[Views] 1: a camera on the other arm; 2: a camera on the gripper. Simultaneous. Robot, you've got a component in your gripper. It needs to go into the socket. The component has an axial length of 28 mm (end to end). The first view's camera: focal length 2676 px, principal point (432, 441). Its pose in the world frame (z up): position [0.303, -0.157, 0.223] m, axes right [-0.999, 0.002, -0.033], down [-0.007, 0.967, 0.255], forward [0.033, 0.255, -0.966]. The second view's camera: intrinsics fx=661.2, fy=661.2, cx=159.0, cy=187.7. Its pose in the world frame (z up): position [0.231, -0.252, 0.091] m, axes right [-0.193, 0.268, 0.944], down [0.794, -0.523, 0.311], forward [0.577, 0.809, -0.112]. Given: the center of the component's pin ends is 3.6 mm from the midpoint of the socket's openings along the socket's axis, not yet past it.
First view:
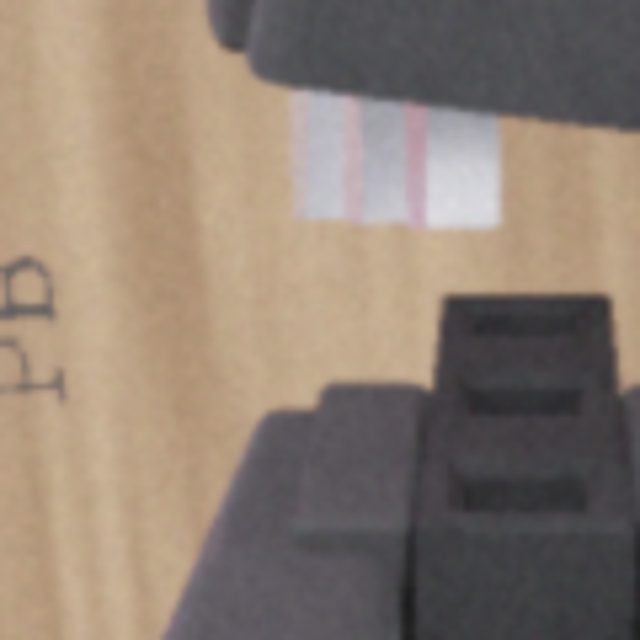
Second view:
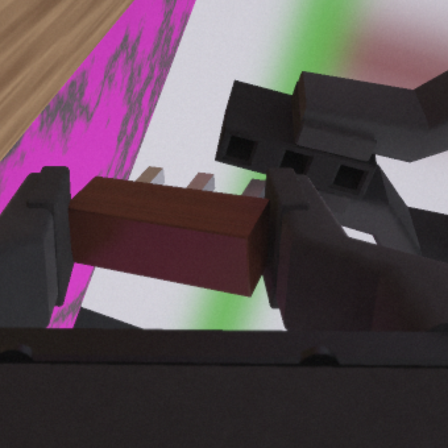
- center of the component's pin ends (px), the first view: (386, 221)
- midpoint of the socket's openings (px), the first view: (525, 392)
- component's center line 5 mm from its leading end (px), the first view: (385, 126)
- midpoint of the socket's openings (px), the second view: (294, 164)
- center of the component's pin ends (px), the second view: (206, 180)
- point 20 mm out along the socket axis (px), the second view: (292, 219)
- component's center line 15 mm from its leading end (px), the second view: (179, 215)
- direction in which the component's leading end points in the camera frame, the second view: [0.41, -0.48, 0.77]
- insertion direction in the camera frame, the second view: [0.18, -0.55, 0.82]
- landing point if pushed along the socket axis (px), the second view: (208, 171)
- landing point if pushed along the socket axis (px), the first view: (387, 286)
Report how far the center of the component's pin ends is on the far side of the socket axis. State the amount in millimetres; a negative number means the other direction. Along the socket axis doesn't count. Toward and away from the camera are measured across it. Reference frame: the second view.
4.4
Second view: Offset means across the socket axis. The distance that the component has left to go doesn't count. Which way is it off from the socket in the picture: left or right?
Left
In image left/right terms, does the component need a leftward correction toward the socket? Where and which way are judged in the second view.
No
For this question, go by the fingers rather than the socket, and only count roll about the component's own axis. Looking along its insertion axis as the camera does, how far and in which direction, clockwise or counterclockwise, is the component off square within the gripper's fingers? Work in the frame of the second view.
It's 7° counterclockwise off square in the fingers.
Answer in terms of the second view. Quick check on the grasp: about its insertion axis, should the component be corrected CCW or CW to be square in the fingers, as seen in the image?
CW
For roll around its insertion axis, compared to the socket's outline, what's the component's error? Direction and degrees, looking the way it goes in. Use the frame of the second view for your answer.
Counterclockwise 19°
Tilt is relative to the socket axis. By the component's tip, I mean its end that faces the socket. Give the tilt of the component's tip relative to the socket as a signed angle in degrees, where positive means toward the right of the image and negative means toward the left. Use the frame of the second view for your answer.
+14°
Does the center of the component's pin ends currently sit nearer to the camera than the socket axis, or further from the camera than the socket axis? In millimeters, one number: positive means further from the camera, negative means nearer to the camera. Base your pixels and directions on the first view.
17.3
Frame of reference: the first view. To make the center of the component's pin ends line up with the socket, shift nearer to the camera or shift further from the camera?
nearer
